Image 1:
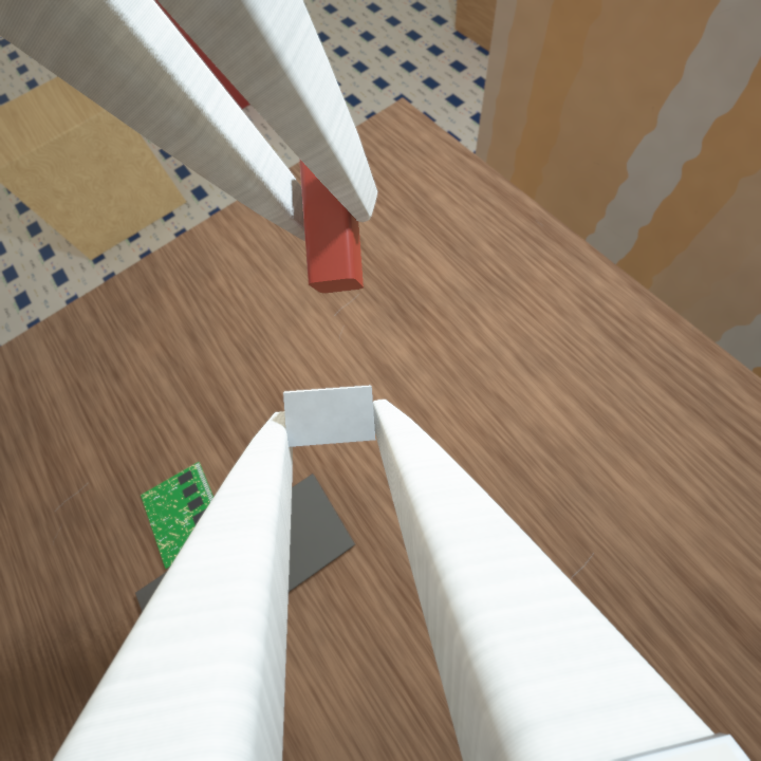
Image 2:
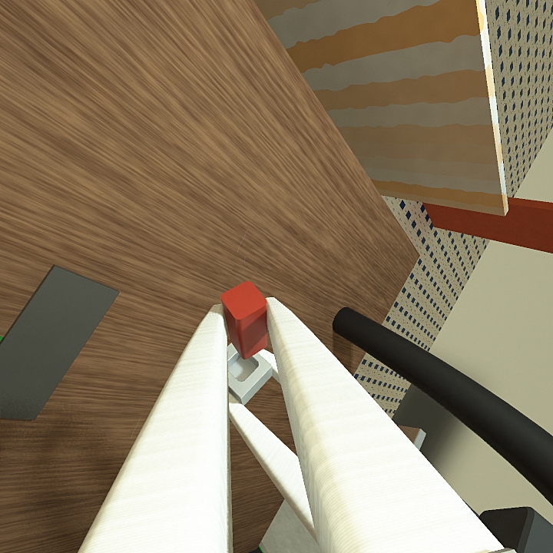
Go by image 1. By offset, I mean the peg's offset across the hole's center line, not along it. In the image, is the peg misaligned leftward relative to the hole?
No
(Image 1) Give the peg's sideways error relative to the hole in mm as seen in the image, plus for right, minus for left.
+3 mm
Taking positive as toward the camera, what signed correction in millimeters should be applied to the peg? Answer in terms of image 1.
-5 mm
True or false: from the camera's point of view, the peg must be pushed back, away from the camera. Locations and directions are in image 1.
True
